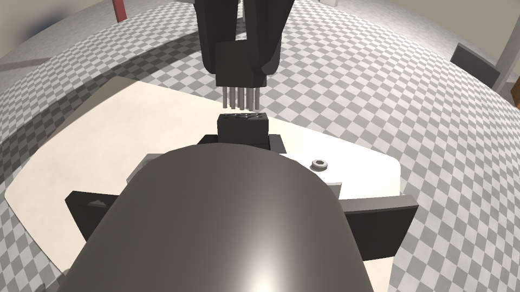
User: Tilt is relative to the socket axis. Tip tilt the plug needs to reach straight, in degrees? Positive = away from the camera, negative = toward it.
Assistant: +3°
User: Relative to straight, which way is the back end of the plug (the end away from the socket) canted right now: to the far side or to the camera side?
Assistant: Far side
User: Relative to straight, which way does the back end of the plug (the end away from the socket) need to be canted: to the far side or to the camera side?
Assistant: Camera side
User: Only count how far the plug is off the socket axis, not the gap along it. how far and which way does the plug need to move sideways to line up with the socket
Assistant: 0.8 mm right
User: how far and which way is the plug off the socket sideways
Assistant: 0.8 mm left
